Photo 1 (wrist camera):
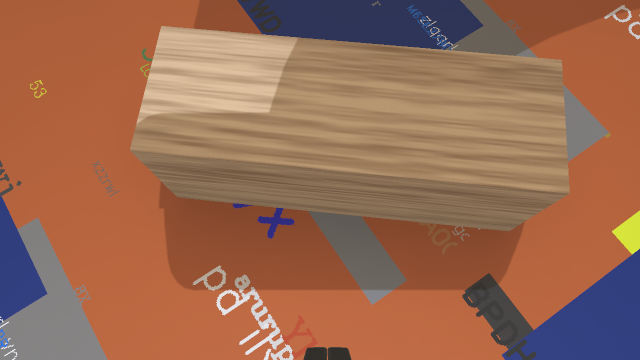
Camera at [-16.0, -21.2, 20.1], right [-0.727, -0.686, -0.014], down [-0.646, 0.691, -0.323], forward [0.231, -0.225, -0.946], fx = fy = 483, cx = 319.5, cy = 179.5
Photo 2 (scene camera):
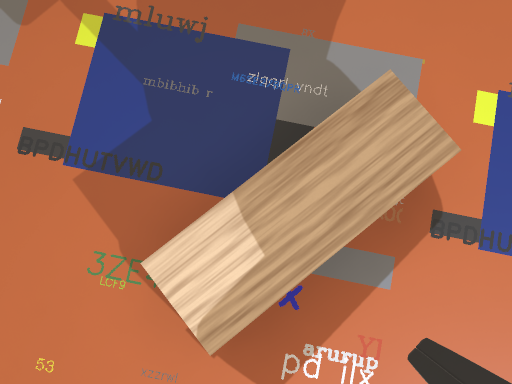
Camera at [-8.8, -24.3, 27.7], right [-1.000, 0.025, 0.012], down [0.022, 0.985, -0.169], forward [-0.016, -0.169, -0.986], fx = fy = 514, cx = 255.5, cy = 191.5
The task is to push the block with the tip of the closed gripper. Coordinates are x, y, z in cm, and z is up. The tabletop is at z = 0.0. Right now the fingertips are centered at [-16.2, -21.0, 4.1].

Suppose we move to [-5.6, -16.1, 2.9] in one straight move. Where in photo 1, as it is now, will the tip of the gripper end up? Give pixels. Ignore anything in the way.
[21, 247]

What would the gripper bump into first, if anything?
Nothing

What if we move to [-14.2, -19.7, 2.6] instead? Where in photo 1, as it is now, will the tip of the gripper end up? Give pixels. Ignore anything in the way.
[259, 343]
